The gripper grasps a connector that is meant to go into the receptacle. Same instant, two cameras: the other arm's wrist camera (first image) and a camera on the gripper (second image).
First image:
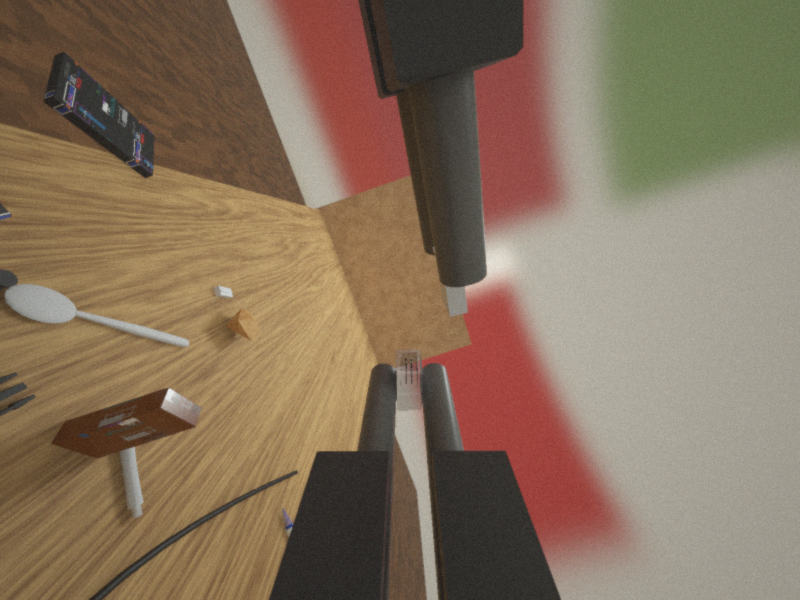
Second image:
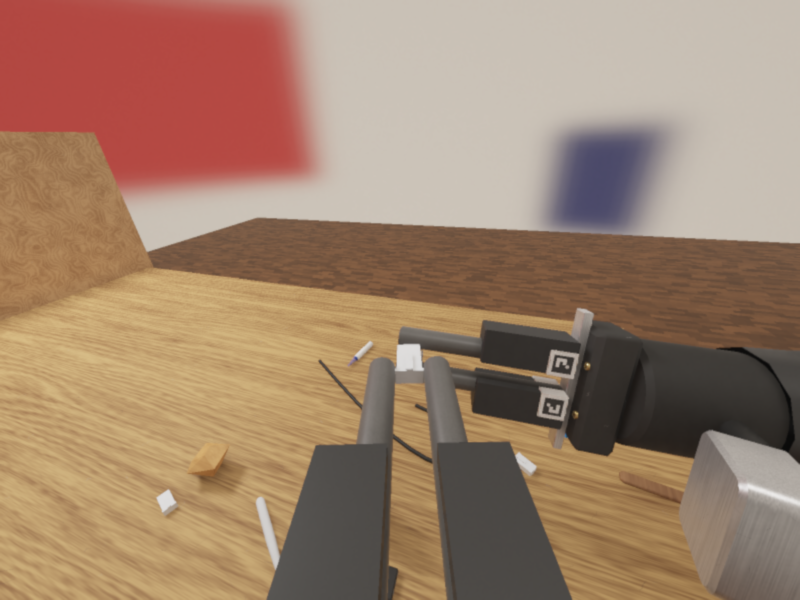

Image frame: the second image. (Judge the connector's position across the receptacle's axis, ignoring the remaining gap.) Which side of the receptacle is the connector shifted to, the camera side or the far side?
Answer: The camera side, 20 mm.
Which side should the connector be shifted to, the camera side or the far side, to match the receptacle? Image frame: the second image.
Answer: The far side, 20 mm.
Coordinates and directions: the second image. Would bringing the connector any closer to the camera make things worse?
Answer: Yes
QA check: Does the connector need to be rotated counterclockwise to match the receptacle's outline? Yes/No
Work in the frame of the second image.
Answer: No
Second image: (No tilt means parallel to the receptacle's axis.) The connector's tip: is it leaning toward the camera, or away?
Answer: toward
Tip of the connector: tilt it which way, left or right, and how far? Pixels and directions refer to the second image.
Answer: 4° to the right
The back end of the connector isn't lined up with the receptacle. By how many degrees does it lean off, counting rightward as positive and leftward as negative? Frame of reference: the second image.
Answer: +4°
